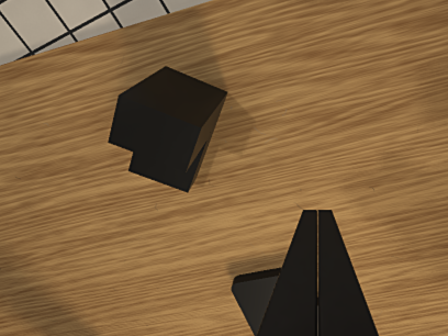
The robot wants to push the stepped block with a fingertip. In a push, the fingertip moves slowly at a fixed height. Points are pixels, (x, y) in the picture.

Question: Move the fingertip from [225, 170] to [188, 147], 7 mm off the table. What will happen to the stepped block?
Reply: It slides, and turns clockwise by about 20° (seen from above).
